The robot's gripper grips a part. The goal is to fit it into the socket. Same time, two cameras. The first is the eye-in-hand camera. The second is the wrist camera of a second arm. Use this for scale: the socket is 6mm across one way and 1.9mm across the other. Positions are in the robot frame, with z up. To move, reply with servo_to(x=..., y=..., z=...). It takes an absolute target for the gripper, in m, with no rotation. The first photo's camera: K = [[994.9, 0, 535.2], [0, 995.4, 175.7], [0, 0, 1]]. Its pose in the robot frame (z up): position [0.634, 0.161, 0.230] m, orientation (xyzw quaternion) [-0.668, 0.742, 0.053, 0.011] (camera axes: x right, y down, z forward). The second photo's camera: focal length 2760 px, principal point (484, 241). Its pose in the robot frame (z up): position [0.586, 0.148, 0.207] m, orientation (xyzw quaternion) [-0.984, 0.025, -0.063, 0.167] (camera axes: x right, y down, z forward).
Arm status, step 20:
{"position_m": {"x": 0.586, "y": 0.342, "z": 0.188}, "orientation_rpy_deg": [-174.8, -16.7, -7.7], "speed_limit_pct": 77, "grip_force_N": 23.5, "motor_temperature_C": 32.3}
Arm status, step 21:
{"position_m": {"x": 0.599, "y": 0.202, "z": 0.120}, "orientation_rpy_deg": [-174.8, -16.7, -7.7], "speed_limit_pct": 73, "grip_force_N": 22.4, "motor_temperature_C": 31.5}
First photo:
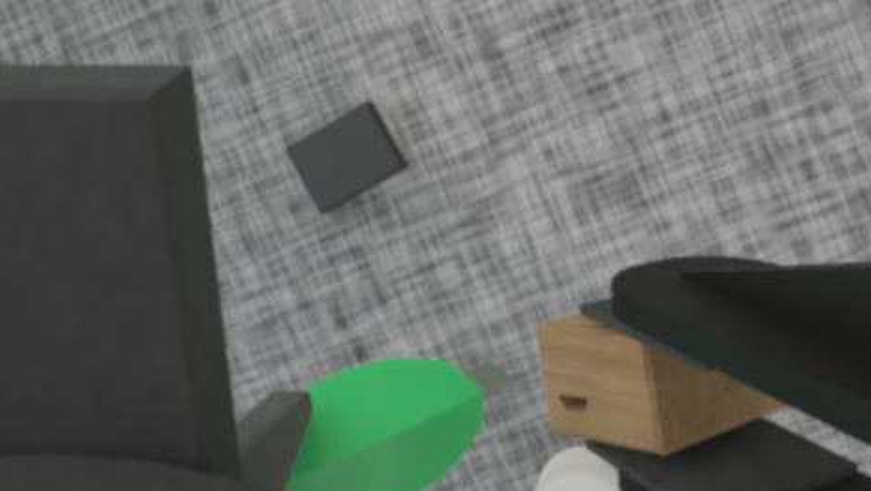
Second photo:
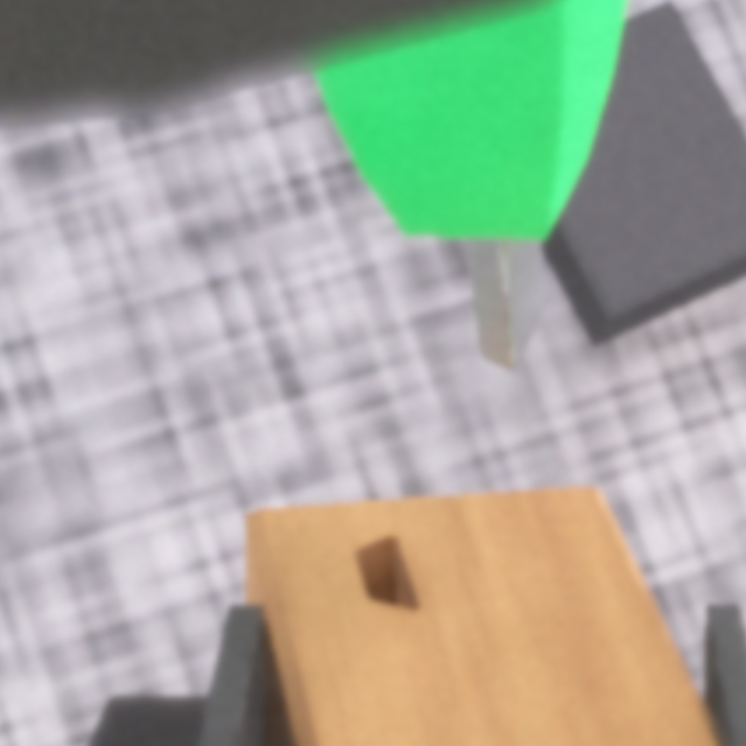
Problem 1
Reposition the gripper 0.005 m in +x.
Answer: servo_to(x=0.604, y=0.202, z=0.120)
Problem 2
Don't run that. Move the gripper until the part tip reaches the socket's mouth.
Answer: servo_to(x=0.594, y=0.193, z=0.117)
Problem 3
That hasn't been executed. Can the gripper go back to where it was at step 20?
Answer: servo_to(x=0.586, y=0.342, z=0.188)
